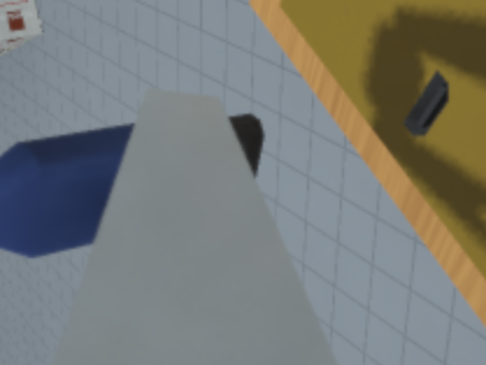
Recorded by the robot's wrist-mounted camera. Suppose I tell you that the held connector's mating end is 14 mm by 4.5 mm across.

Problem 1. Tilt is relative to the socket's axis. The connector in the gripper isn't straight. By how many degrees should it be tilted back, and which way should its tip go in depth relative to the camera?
5°, tip toward the camera
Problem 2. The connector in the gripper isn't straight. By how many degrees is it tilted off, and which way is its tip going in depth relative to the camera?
5°, tip away from the camera
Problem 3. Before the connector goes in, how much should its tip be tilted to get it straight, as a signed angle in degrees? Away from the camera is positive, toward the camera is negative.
-5°
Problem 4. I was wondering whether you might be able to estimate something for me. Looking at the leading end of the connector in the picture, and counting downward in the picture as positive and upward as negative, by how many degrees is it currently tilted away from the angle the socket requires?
+3°
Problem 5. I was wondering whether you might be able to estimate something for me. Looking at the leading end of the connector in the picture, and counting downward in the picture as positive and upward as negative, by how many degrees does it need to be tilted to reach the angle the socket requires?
-3°
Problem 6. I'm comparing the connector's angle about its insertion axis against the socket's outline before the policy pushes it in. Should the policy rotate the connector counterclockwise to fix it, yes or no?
No.
